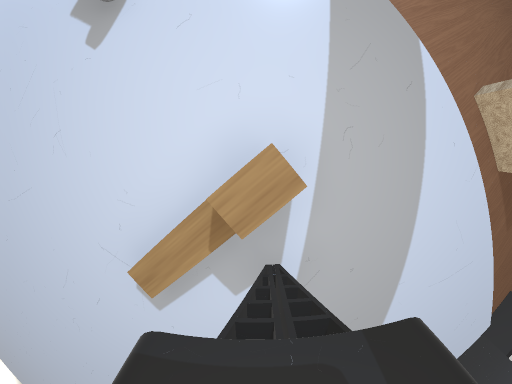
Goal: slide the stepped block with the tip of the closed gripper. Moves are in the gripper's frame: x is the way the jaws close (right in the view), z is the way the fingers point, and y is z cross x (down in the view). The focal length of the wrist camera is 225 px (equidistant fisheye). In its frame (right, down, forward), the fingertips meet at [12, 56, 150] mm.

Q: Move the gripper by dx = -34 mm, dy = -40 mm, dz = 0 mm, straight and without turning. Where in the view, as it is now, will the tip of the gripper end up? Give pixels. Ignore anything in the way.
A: [220, 216]

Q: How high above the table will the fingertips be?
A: 7 mm

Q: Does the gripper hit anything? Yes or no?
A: Yes

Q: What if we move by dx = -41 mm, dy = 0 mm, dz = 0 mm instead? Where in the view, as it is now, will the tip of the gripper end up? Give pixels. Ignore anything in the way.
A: [213, 271]
